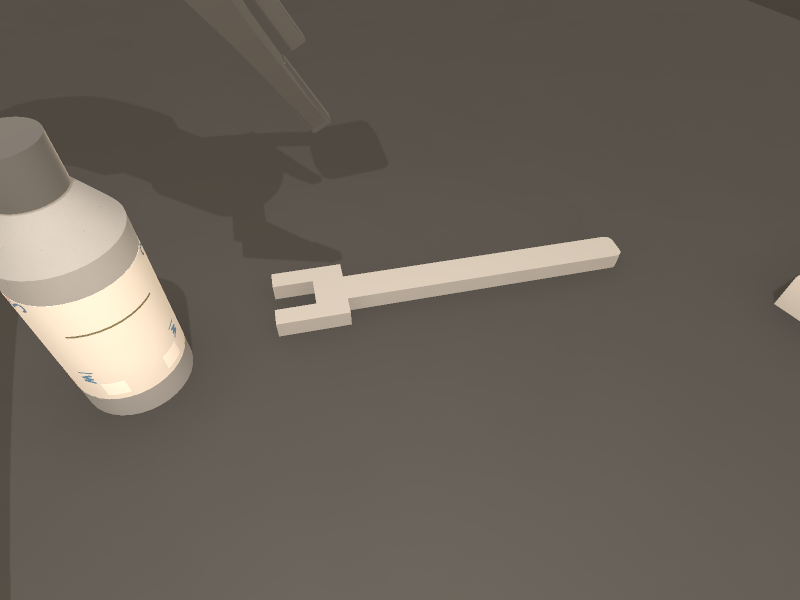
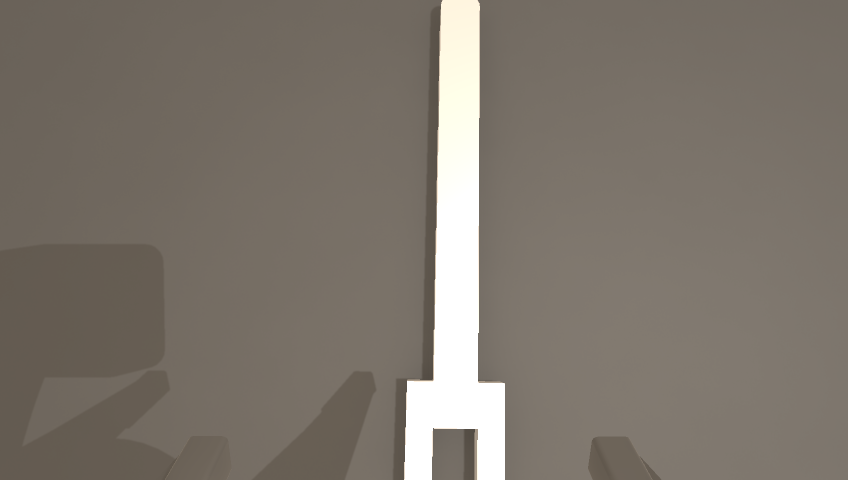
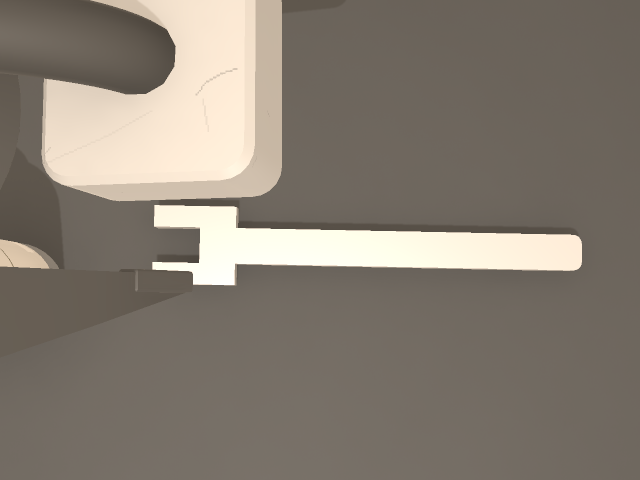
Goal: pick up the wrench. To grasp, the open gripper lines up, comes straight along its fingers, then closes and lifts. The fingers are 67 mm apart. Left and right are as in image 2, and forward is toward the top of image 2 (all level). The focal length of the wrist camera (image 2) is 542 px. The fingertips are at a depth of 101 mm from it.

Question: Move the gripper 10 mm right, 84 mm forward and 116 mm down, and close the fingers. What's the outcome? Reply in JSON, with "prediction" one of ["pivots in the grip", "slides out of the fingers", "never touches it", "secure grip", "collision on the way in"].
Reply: {"prediction": "secure grip"}

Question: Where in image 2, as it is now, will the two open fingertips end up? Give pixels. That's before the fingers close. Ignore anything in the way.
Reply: (357, 190) and (513, 192)

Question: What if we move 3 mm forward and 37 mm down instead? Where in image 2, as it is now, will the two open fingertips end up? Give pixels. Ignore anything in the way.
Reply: (279, 411) and (542, 411)

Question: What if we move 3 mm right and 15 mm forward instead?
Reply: (252, 372) and (600, 373)

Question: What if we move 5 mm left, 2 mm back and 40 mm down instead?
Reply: (260, 431) and (519, 431)
